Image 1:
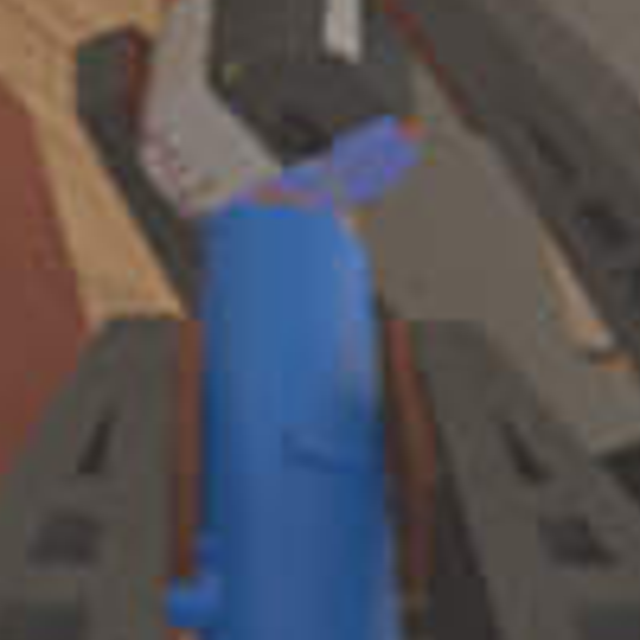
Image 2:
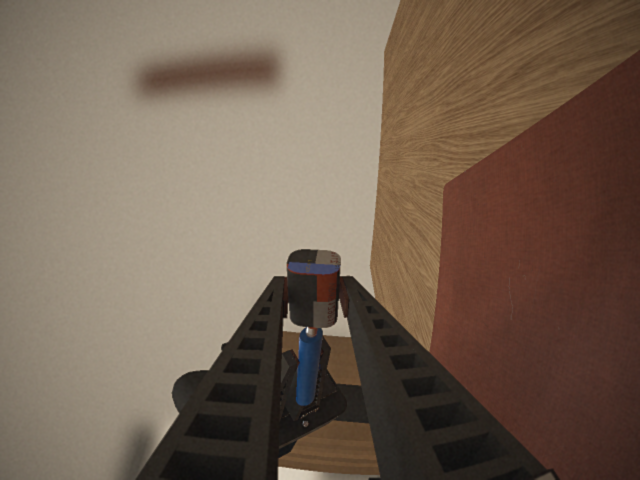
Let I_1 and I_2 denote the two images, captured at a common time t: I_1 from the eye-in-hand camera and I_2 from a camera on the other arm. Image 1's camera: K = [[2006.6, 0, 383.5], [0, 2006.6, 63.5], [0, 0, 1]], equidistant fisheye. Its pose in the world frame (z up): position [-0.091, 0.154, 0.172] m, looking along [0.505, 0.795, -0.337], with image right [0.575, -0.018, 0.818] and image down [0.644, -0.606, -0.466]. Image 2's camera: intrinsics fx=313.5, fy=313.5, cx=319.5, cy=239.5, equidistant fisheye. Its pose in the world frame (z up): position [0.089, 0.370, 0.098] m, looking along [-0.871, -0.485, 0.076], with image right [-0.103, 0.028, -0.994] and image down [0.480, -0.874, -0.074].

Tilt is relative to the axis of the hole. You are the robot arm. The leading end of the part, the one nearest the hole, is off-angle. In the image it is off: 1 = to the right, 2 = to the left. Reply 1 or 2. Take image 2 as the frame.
1

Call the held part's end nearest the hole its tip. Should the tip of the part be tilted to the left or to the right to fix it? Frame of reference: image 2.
The tip should be tilted to the left.

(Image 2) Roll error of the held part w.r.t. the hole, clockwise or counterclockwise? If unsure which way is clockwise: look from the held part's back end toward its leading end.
counterclockwise

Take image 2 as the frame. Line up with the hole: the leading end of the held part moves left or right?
left

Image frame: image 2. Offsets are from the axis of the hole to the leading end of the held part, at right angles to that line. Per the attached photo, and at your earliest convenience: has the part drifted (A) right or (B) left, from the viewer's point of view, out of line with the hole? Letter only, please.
A

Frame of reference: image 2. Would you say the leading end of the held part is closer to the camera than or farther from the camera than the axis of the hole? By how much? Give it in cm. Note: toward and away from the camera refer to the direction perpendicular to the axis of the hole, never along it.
closer, 0.04 cm

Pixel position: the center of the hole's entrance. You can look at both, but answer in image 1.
(304, 135)

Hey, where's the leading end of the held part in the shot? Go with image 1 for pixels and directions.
(283, 205)

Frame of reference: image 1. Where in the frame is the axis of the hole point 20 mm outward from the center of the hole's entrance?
(296, 317)

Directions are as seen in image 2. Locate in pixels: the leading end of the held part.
(312, 325)

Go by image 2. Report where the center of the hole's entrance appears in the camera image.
(307, 313)

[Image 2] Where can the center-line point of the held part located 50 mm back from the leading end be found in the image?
(306, 386)

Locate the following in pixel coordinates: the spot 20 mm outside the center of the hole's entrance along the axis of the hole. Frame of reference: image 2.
(308, 344)

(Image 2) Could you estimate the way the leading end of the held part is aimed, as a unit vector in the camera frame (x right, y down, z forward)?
[0.08, -0.87, -0.49]

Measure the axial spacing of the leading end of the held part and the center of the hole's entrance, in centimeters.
0.68 cm

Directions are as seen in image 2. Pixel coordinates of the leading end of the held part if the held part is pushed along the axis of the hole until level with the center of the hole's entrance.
(312, 314)

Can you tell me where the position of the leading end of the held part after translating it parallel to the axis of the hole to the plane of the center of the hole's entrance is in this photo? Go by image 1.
(286, 147)
